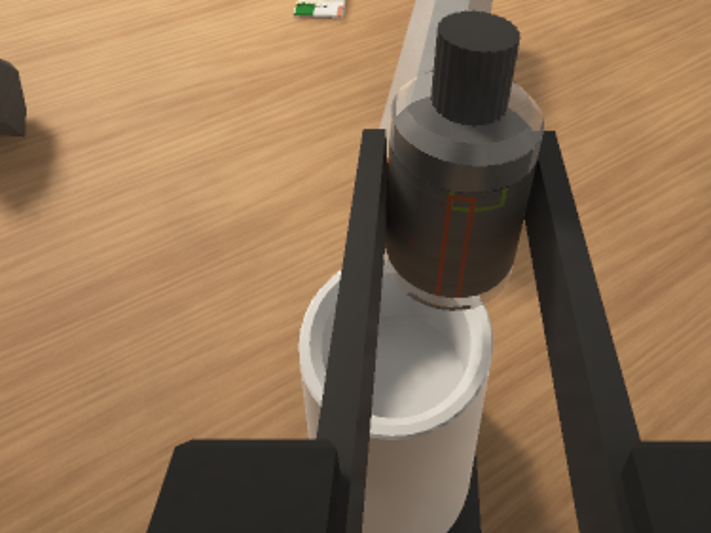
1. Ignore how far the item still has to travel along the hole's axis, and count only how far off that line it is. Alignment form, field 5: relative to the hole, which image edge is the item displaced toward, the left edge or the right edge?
Right edge
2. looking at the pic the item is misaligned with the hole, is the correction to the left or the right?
to the left
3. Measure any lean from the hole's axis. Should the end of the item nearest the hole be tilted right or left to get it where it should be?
right
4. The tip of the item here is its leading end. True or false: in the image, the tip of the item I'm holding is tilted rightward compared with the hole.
False
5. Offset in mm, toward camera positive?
-4.1 mm
